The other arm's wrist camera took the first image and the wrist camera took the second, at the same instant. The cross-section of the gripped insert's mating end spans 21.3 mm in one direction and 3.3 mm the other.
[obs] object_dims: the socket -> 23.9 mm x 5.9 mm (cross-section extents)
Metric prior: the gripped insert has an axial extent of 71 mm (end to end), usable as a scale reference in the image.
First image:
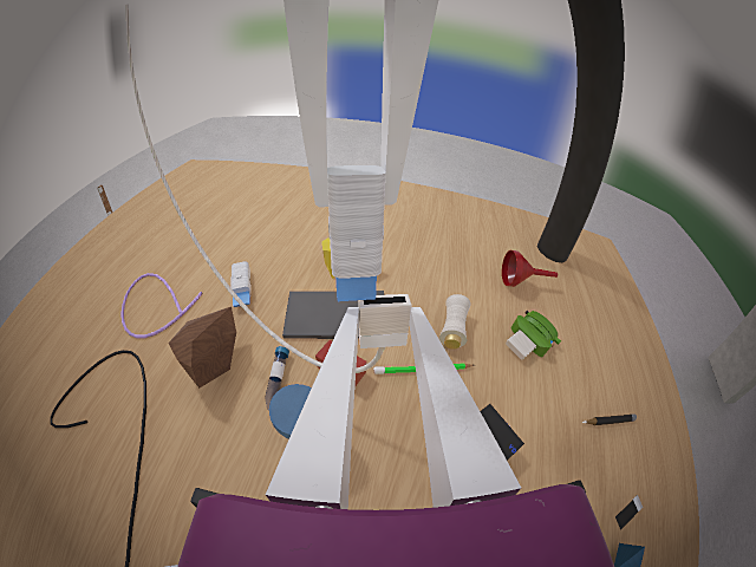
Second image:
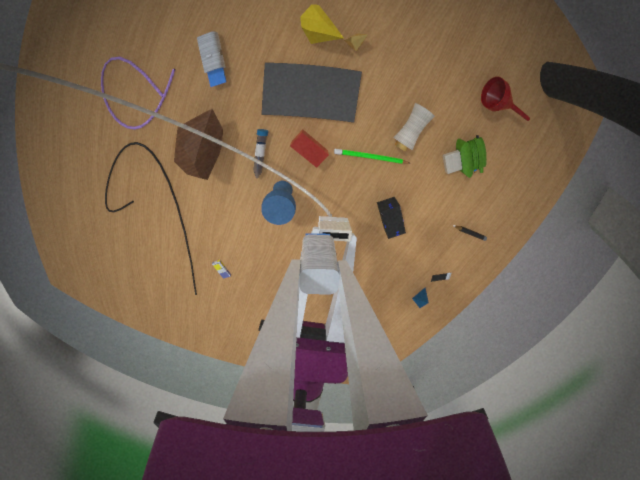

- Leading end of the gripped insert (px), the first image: (356, 298)
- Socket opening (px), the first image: (384, 300)
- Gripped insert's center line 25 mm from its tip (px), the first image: (355, 259)
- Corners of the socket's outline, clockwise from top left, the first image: (363, 298), (404, 296), (406, 302), (364, 304)
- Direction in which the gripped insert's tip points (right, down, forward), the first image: [-0.03, 0.82, 0.57]
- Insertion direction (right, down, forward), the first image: [-0.03, 0.82, 0.57]
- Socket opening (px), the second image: (335, 235)
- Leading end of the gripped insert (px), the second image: (317, 235)
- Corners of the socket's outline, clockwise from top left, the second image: (322, 231), (349, 233), (348, 239), (321, 237)
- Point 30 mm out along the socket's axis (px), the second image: (338, 251)
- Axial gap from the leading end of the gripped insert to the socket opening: 1.9 mm
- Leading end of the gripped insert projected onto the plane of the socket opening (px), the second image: (317, 234)
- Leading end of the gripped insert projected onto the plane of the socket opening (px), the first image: (356, 301)
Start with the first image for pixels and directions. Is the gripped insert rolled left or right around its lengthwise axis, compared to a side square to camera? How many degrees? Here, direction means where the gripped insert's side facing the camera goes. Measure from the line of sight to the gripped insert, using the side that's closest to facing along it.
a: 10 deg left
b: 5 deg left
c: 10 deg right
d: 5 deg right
d
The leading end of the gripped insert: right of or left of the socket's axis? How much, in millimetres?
15.9 mm left
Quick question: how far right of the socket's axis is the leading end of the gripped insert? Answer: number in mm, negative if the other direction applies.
-15.9
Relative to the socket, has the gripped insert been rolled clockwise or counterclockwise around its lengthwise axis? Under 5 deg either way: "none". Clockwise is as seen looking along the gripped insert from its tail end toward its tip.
none
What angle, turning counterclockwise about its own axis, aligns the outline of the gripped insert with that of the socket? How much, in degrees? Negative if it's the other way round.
-2
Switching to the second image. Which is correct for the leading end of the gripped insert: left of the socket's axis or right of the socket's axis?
Left
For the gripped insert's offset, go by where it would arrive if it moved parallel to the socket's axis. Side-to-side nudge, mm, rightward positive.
15.6 mm
